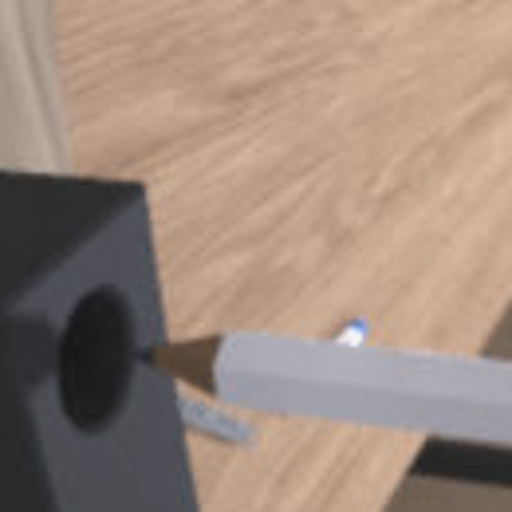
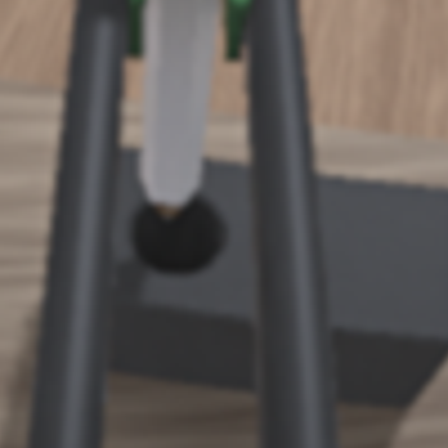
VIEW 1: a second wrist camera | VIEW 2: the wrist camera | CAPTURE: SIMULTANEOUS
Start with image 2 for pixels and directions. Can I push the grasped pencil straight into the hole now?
Yes. It's lined up and straight, so slide it straight in.
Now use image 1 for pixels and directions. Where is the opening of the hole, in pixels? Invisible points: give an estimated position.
[99, 360]
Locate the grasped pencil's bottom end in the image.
[136, 354]
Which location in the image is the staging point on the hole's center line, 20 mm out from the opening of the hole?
[242, 381]
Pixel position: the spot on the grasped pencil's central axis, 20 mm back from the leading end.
[285, 374]
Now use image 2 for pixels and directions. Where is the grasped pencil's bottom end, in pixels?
[167, 217]
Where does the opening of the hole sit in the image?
[177, 232]
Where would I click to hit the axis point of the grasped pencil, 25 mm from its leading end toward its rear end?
[172, 144]
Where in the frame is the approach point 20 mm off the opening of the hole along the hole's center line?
[183, 178]
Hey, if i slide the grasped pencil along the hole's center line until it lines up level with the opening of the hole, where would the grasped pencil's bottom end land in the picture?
[166, 232]
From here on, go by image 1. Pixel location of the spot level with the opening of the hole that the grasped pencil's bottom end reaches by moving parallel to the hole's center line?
[94, 348]
